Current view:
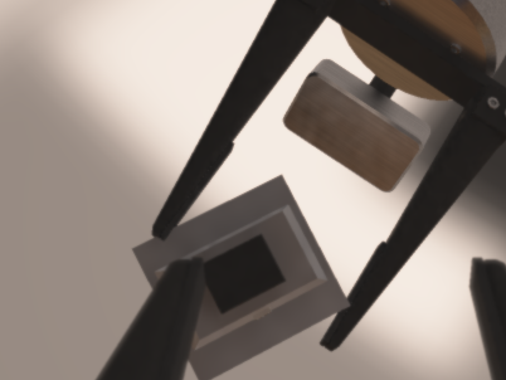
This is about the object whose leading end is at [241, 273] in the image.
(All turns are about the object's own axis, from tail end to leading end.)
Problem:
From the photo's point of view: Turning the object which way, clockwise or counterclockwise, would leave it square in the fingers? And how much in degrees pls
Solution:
30° counterclockwise

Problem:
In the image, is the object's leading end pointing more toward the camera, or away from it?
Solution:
Toward

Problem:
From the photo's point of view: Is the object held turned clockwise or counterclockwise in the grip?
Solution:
Clockwise

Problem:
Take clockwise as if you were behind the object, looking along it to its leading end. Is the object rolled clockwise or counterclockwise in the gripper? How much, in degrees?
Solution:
30° counterclockwise

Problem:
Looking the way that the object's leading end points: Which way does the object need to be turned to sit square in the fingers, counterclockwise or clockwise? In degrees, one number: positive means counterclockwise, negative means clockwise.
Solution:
-30
